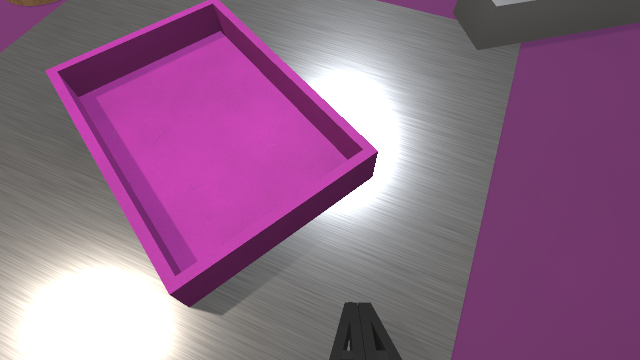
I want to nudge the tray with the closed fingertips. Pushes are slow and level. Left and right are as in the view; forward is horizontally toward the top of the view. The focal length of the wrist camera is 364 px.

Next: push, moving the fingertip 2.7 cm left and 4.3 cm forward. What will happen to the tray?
It slides along with almost no turn.
